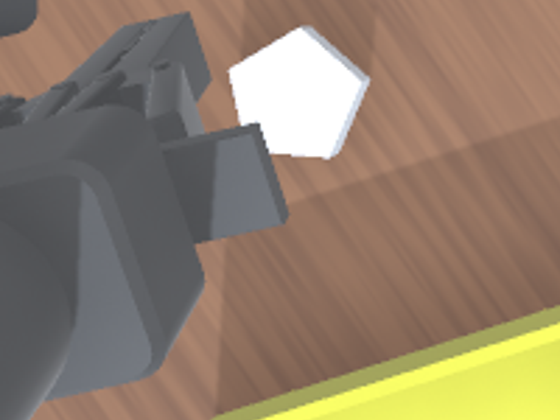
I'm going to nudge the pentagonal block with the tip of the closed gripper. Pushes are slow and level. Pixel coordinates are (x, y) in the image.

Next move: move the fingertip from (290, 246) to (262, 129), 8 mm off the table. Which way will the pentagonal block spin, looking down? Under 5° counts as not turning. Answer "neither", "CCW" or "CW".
CW
